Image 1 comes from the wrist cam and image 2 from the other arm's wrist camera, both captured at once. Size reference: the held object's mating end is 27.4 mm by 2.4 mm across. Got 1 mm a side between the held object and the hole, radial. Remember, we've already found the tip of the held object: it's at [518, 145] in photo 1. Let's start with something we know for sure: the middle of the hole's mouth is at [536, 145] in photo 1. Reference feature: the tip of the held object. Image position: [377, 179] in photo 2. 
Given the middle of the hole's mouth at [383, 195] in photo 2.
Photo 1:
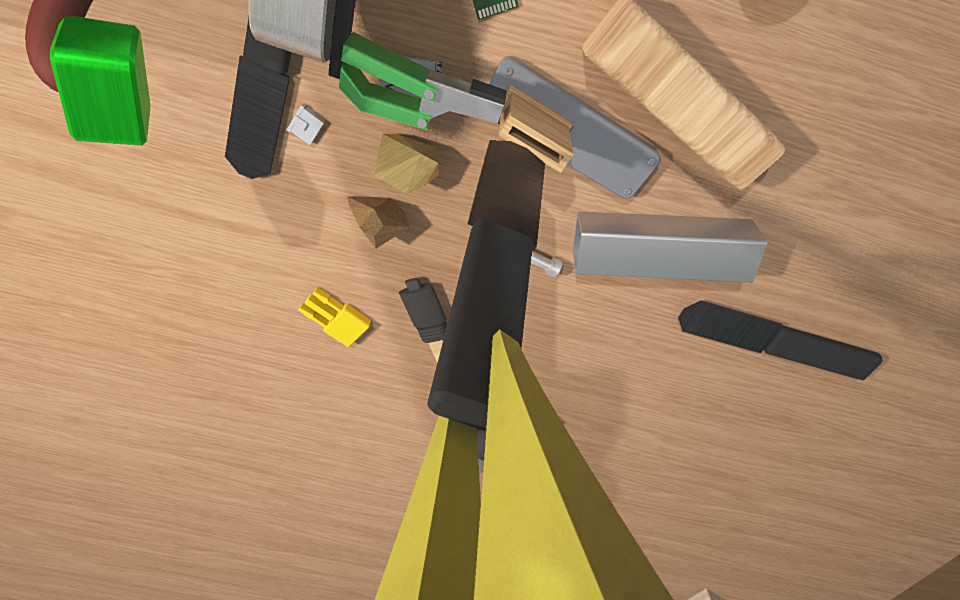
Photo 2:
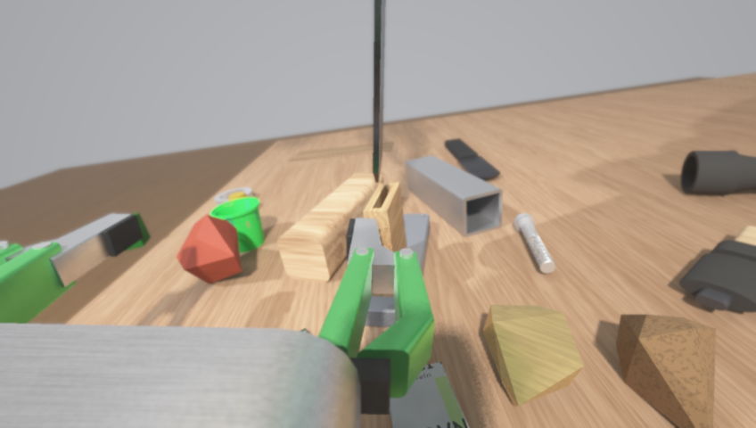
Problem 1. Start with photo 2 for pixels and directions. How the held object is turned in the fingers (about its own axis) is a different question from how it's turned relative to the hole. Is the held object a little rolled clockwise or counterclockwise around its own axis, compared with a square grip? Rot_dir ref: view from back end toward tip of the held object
Counterclockwise
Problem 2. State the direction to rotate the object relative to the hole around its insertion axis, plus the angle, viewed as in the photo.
clockwise, 8°
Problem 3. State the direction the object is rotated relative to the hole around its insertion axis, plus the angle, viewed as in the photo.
counterclockwise, 8°
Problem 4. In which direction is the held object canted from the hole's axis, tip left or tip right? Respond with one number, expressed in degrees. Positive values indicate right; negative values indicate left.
-8
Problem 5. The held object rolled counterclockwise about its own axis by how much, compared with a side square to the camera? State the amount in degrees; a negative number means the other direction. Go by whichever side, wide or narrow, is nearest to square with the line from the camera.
-4
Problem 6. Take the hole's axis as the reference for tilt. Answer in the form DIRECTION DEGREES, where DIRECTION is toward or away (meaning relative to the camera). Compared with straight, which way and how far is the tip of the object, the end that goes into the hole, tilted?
away 2
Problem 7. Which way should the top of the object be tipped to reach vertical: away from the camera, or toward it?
away
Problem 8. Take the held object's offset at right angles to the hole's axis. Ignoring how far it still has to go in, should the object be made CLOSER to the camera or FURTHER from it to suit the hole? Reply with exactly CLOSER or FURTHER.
FURTHER
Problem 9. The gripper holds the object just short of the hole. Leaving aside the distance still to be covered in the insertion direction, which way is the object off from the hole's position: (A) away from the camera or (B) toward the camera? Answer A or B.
B
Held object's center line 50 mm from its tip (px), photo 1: [507, 204]
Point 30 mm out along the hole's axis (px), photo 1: [537, 168]
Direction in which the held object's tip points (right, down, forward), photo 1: [0.13, -0.69, 0.72]
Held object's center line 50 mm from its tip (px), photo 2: [379, 57]
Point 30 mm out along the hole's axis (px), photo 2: [374, 135]
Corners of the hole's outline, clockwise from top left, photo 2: [384, 185], [392, 184], [381, 207], [372, 208]
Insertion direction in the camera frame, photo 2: [0.13, 0.90, 0.42]
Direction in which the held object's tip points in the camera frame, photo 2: [-0.01, 0.89, 0.45]
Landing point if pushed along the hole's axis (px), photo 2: [381, 203]
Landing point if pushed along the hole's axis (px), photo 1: [518, 136]
